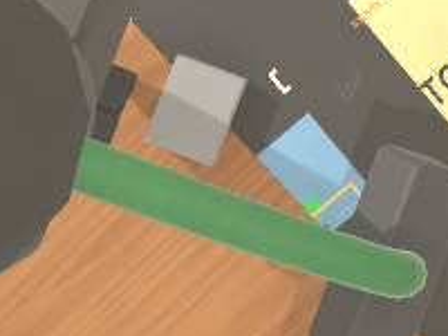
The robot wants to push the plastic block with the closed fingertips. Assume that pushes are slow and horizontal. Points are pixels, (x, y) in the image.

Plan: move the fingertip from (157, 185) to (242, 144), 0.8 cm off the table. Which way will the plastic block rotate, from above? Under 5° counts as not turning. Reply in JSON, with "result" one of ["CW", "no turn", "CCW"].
{"result": "CCW"}

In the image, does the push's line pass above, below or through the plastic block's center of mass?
Below it
